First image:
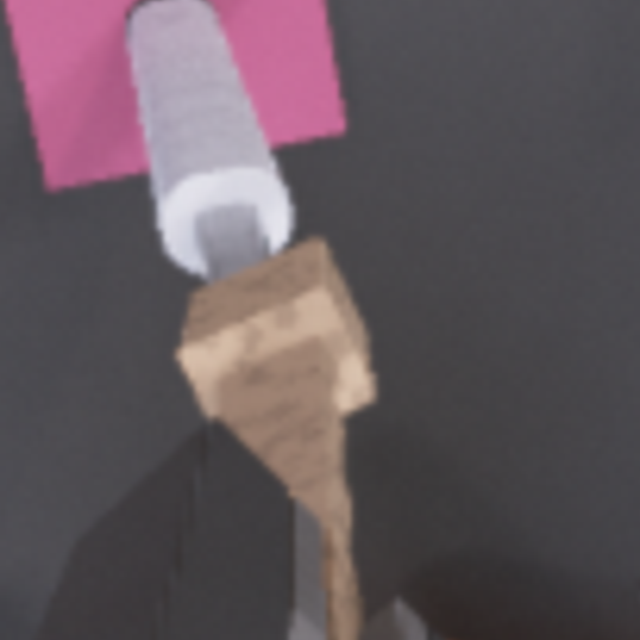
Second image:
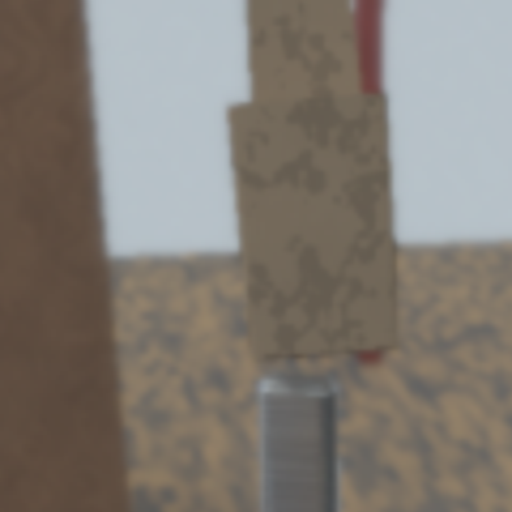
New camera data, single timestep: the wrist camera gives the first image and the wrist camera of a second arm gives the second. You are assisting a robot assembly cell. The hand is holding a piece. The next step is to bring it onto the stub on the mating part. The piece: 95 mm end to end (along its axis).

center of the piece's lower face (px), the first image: [278, 313]
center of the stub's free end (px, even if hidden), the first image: [256, 326]
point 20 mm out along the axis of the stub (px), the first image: [280, 410]
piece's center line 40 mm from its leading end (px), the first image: [275, 445]
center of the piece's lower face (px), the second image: [324, 349]
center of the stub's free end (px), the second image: [297, 377]
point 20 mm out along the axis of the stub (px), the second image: [292, 145]
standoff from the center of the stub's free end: 2.2 mm
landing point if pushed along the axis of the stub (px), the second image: [324, 373]
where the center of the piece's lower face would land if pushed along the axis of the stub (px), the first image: [275, 305]
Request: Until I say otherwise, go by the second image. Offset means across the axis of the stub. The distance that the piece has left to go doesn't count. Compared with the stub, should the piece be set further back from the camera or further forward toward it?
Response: Further forward
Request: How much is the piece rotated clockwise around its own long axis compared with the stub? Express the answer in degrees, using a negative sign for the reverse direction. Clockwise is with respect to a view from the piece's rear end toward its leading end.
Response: -14
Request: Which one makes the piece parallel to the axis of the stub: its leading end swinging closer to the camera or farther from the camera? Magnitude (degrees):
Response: farther, 9°
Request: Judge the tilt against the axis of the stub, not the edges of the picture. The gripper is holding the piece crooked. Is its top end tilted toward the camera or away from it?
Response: away
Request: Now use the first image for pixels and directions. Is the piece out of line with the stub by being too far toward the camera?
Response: Yes
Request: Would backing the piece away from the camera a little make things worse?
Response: No
